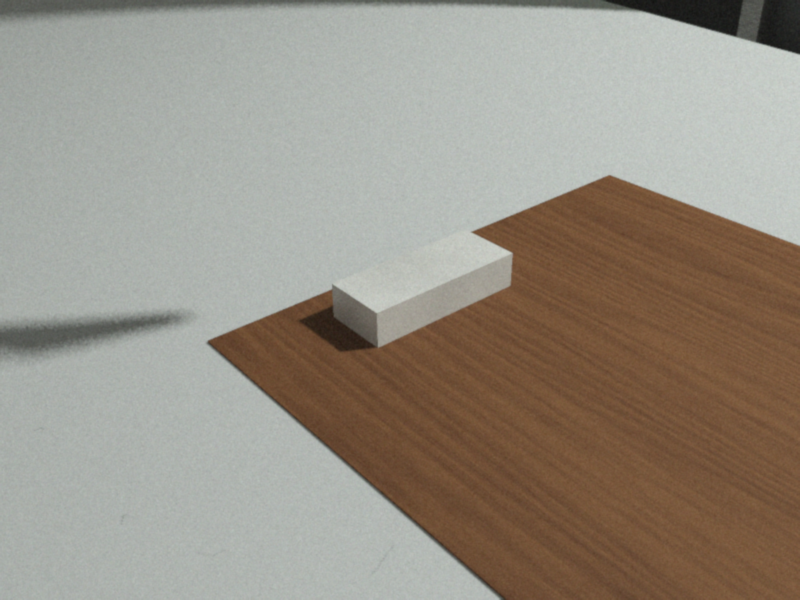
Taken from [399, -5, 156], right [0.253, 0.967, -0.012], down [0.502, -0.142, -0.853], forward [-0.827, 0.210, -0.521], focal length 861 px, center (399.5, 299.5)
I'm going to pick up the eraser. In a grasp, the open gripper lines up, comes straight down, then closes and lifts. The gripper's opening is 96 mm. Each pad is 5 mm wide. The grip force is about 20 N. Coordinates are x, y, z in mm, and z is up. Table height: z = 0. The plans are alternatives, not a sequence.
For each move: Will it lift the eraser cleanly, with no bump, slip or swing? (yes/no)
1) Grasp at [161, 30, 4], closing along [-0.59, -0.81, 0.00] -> no
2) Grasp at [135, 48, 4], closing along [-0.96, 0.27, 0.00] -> no
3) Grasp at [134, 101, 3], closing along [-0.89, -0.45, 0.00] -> no
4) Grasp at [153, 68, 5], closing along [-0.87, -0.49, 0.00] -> yes
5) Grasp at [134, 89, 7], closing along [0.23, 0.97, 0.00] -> no
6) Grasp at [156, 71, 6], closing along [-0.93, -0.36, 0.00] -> yes
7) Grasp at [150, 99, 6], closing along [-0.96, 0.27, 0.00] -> no
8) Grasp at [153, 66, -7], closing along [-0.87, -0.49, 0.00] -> no
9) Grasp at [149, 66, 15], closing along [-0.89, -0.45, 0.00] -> no
